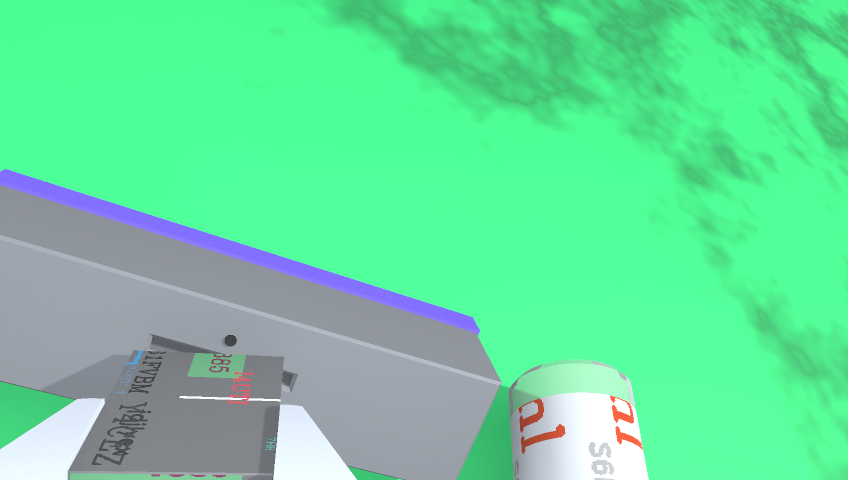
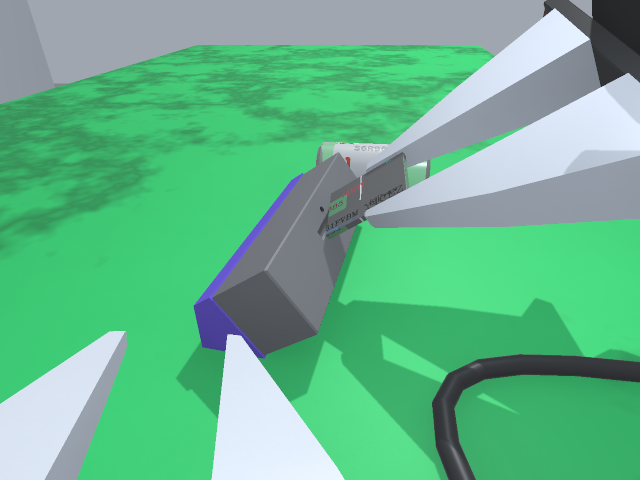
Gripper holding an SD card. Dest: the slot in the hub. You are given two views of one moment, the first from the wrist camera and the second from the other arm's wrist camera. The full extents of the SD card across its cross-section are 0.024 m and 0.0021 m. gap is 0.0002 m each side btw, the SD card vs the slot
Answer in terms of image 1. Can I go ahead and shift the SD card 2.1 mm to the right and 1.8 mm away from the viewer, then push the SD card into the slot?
Not yet. Roll the SD card 15° clockwise, as seen from its tail end. Then make that move, and slide it straight in.
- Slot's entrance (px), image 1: [222, 364]
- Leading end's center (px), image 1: [210, 358]
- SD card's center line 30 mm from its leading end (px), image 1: [176, 470]
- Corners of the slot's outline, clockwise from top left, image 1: [151, 338], [293, 376], [288, 388], [147, 350]
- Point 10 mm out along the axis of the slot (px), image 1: [214, 394]
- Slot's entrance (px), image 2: [328, 219]
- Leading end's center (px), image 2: [330, 215]
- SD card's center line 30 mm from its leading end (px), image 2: [401, 175]
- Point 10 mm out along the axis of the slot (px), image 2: [350, 207]
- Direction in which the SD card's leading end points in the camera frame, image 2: [-0.78, 0.42, 0.47]
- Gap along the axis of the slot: 2.5 mm
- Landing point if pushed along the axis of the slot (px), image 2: [324, 218]
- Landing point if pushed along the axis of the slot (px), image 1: [212, 351]
